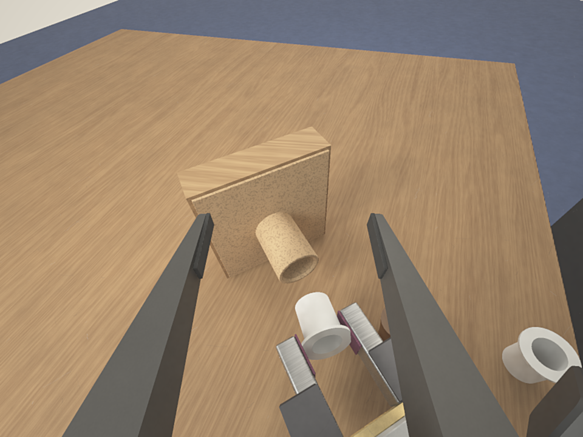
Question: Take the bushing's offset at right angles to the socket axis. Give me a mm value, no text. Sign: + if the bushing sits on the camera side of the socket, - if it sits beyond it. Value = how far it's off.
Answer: -4.4

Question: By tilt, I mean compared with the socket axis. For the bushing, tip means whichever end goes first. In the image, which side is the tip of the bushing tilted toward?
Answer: Right

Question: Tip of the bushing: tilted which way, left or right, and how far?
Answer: 7.9° to the right

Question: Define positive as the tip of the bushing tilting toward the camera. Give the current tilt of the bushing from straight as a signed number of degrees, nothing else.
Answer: -16.4

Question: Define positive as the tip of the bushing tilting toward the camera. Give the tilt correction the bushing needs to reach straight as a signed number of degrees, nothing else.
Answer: 16.4

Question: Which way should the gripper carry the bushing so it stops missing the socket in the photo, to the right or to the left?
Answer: It should carry it to the right.
